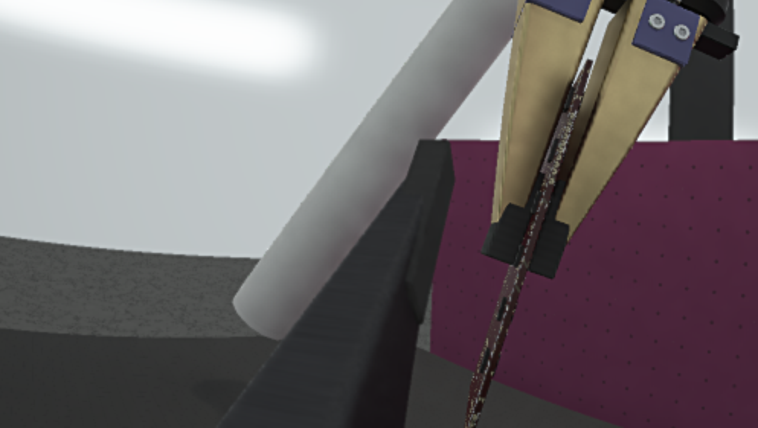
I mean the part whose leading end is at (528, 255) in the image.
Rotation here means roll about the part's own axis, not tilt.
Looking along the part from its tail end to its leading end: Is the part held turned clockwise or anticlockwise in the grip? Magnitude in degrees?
Clockwise, 2°
